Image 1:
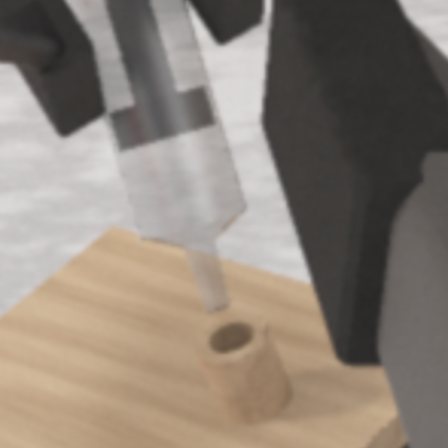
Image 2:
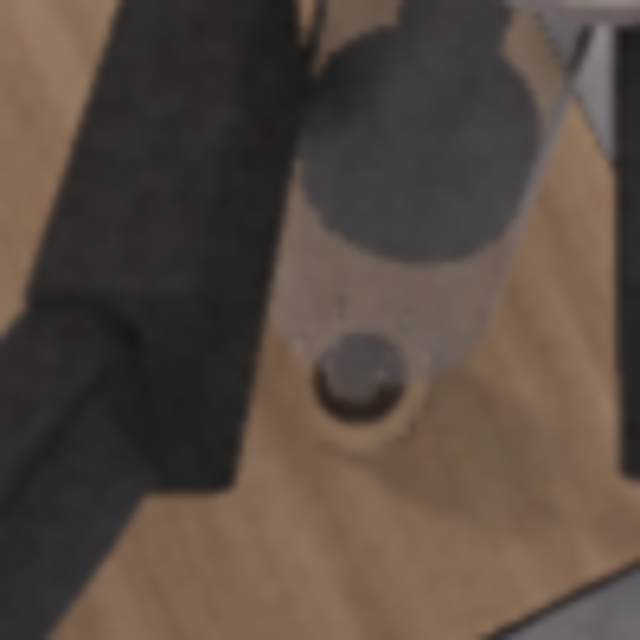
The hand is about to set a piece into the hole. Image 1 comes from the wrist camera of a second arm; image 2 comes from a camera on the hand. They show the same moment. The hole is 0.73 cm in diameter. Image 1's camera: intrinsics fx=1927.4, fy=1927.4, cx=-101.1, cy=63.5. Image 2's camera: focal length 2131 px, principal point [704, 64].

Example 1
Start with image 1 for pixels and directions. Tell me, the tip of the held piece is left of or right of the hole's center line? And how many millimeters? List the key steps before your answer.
Tip at [218, 309], hole at [231, 337]
Gap along the axis ≈ 5.7 mm
Pushed straight in, it lands at [230, 339]
Its miss has a component of 1.5 px left
Scale that way ≈ 6.79 px/mm
Offset = 1.5 / 6.79 = 0.2 mm
=> Left, 0.2 mm
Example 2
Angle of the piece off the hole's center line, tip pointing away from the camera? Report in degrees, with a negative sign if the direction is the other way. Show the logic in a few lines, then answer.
If it were straight, the piece would be seen about 57° from end-on
It's seen about 85° from end-on
Its back end leans 85 - 57 = 28° away from the camera, so its tip points towards the camera
=> -28
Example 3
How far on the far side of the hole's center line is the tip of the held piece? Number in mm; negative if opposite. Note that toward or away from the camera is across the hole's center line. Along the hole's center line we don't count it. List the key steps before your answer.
Tip at [218, 309], hole at [231, 337]
Gap along the axis ≈ 5.7 mm
Pushed straight in, it lands at [230, 339]
Its miss has a component of 2.0 px towards the camera
Scale that way ≈ 3.82 px/mm
Offset = 2.0 / 3.82 = 0.5 mm
=> -0.5
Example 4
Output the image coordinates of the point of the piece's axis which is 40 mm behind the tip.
[141, 48]
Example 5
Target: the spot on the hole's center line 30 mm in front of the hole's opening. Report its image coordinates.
[165, 171]
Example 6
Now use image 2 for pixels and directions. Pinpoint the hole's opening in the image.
[359, 379]
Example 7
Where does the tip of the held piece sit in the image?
[353, 379]
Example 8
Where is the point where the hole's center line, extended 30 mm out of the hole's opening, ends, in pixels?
[346, 339]
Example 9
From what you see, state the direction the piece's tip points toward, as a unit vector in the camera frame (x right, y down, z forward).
[-0.27, 0.63, 0.73]
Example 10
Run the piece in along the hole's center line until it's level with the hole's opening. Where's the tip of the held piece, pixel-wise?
[355, 385]
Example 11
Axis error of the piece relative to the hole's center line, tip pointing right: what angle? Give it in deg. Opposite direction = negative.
-9
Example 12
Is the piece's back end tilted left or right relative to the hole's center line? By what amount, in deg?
Right, 9°
